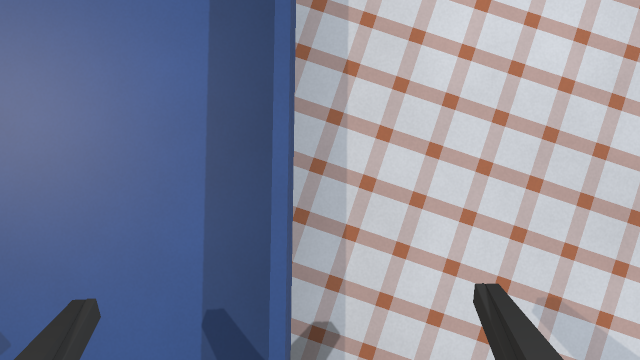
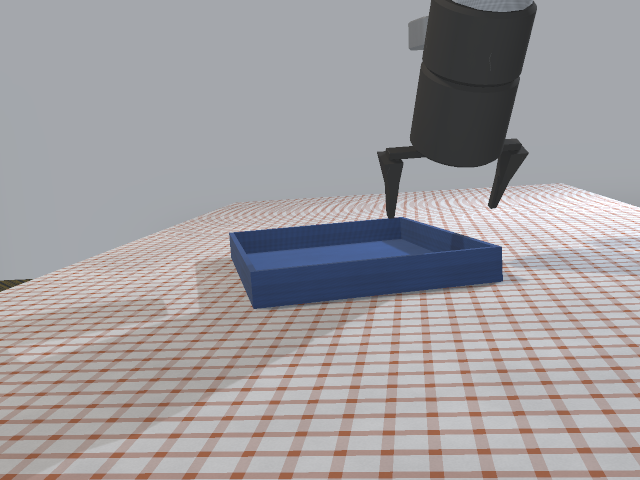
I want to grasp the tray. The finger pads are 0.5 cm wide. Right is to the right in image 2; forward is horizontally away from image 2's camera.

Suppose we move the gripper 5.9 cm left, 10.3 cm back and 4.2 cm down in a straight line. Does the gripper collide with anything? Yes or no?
Yes
